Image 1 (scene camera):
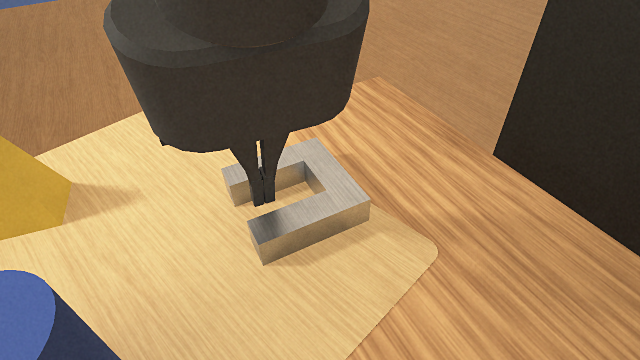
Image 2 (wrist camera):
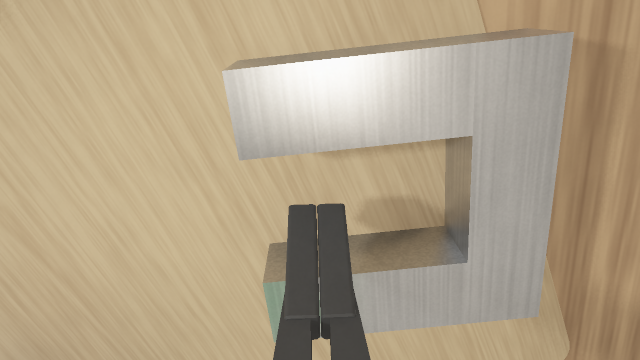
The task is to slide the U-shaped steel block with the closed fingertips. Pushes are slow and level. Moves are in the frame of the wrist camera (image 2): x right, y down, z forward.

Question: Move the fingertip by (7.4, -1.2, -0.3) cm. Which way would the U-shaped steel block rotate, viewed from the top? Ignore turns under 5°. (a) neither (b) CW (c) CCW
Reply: a
